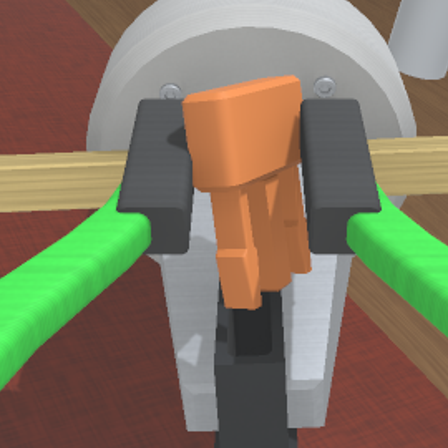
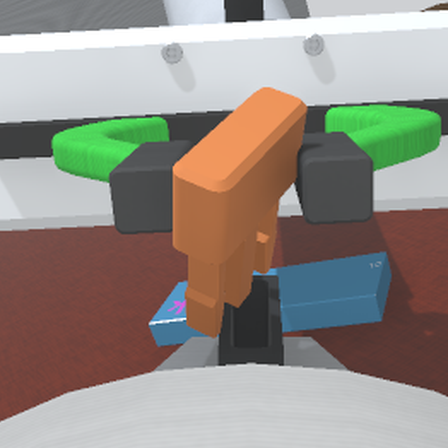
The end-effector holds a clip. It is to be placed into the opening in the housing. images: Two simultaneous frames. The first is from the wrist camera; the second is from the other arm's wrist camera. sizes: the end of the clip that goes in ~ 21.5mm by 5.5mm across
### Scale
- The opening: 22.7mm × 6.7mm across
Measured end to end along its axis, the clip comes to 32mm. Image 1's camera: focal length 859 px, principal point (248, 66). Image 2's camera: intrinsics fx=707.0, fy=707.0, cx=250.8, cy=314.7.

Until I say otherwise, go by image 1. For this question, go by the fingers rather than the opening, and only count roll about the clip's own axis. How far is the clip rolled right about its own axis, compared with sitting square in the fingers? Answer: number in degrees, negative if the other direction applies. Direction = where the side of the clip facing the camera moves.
-30
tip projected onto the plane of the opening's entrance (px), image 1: (271, 306)
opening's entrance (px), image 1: (249, 309)
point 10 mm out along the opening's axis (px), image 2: (250, 258)
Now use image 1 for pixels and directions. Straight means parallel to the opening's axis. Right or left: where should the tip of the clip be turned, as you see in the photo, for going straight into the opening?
left
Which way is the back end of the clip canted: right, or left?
It's canted left.
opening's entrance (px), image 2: (250, 311)
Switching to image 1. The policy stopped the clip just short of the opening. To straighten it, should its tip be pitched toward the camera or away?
Its tip should be pitched away from the camera.
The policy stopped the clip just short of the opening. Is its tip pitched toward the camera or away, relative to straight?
Its tip is pitched toward the camera.
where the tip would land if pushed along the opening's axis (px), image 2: (230, 312)
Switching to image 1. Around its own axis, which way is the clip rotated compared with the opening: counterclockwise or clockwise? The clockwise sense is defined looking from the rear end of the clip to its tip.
clockwise
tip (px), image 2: (230, 295)
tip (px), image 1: (270, 287)
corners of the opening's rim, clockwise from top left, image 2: (232, 280), (268, 279), (272, 347), (229, 347)
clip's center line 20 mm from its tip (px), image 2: (238, 202)
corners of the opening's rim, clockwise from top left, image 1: (230, 270), (269, 268), (272, 354), (226, 356)
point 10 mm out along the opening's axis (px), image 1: (246, 254)
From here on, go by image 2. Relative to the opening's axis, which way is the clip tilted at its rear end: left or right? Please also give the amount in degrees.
5° right
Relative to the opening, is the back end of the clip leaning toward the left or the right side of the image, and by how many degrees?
Toward the right side, 5 degrees
